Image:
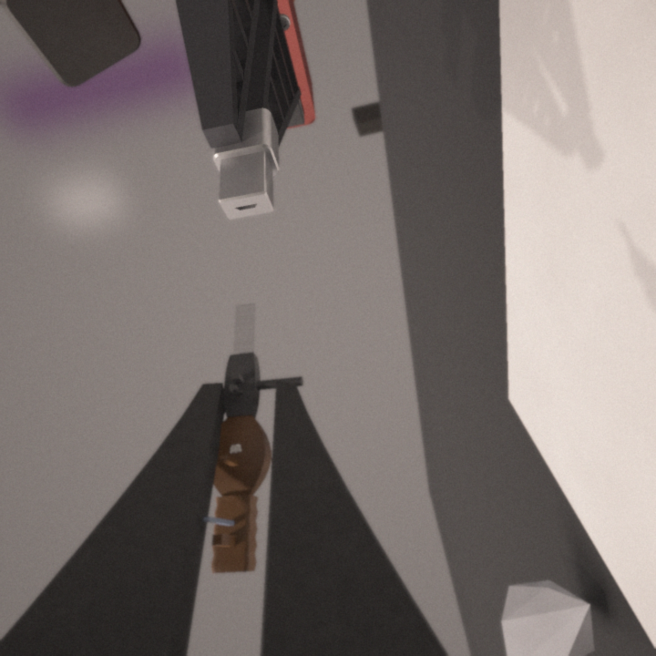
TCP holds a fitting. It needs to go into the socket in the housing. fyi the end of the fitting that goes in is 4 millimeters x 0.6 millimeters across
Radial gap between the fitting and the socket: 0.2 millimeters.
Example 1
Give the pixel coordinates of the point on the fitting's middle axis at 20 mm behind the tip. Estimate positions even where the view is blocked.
(241, 404)
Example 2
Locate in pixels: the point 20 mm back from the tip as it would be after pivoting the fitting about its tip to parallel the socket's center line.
(245, 404)
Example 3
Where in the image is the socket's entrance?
(246, 207)
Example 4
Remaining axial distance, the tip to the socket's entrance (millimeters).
22 mm
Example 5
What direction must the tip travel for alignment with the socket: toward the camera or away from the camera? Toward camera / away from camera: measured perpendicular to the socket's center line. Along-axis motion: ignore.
toward
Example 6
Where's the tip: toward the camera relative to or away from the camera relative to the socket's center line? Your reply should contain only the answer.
away
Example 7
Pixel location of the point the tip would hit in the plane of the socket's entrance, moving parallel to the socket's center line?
(246, 217)
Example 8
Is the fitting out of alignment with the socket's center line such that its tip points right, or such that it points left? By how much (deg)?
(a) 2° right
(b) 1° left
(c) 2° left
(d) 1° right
a
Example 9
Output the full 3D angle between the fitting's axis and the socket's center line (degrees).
2°
